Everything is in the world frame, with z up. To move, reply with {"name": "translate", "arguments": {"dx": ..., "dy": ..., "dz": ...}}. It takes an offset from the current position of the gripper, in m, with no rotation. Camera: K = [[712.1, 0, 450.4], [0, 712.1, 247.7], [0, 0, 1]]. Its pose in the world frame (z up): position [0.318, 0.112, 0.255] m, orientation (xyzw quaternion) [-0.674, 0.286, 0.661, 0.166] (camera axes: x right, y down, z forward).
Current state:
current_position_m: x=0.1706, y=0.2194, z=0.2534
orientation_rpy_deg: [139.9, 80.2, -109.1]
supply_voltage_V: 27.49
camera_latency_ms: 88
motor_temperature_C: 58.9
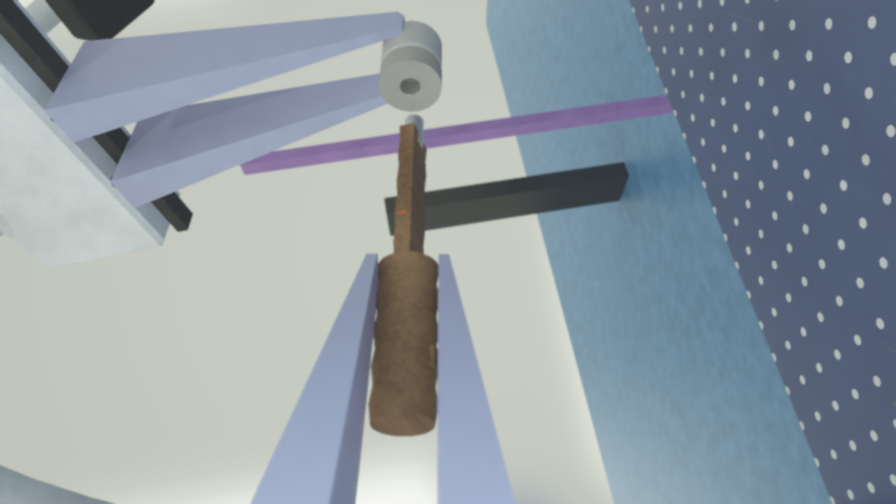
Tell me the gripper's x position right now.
0.1706
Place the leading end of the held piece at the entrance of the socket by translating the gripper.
{"name": "translate", "arguments": {"dx": -0.0062, "dy": 0.0230, "dz": -0.0014}}
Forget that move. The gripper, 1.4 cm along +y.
{"name": "translate", "arguments": {"dx": 0.0000, "dy": 0.0140, "dz": 0.0000}}
